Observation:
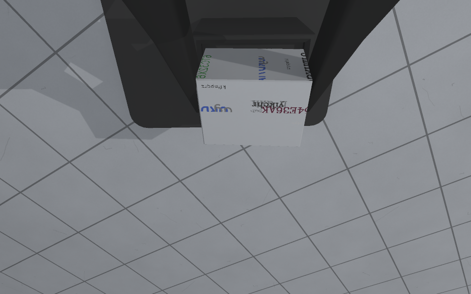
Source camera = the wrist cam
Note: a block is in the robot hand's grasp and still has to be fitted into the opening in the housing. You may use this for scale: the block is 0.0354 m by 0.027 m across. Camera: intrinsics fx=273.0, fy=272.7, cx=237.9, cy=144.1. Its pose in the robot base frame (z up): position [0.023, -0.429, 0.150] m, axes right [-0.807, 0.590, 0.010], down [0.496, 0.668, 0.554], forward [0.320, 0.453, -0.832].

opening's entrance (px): [252, 83]
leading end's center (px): [253, 81]
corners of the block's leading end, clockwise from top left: [205, 47], [303, 48], [293, 110], [211, 108]
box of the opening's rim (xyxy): [200, 43, 305, 118]
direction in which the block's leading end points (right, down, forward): [0.05, -0.68, 0.73]
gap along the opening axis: 4.3 mm
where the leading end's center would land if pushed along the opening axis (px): [252, 77]
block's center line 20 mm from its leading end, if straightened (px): [256, 102]
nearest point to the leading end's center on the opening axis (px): [253, 87]

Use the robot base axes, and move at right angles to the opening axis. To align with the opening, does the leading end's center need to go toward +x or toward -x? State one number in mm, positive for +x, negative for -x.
1.6

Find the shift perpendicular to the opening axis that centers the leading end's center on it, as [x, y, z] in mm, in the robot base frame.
[1.6, 2.2, 0.0]

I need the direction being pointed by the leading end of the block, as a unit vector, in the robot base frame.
[-0.14, -0.09, -0.99]

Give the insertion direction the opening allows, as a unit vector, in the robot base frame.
[0.00, 0.00, -1.00]

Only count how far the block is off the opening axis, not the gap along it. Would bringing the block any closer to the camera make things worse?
Yes

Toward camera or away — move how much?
2.6 mm away from the camera.

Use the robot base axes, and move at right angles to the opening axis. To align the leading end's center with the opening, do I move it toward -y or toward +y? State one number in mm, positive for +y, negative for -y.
2.2

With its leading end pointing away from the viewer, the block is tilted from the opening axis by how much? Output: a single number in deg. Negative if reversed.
-8

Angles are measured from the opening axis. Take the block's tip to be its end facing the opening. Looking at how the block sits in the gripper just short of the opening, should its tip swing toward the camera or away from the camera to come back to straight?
Its tip should swing 8° away from the camera.

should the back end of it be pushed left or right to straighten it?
right

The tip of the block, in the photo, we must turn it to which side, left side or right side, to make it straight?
left
